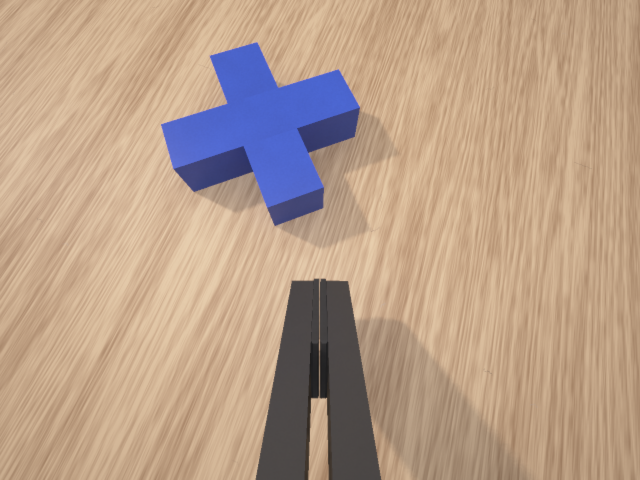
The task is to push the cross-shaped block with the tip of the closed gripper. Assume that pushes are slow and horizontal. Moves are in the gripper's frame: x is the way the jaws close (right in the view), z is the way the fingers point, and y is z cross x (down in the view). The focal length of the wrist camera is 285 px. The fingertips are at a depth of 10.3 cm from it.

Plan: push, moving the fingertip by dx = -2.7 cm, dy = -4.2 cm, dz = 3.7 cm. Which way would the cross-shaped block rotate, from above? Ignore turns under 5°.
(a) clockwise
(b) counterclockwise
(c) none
a

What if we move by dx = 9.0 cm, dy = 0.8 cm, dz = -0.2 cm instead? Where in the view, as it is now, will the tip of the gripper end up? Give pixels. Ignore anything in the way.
(563, 324)
